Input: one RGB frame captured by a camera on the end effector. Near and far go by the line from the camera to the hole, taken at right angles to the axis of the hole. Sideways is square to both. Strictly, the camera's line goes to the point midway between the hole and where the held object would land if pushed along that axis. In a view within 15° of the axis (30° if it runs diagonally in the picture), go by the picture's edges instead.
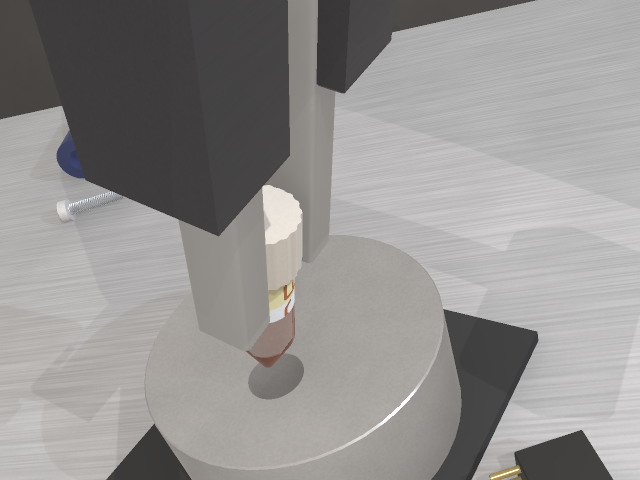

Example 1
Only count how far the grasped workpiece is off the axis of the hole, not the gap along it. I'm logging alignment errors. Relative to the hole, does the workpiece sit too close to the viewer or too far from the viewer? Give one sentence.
It sits too far from the viewer.
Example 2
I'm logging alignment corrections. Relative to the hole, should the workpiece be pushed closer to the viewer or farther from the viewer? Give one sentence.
It should be pushed closer to the viewer.
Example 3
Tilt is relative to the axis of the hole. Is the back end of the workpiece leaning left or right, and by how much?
Right, 11°
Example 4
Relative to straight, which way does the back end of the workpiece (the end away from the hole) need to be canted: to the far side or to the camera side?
Far side
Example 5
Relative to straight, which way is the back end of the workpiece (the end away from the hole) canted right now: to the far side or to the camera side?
Camera side
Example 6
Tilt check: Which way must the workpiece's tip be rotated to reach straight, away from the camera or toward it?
The tip must be rotated 15° toward the camera.
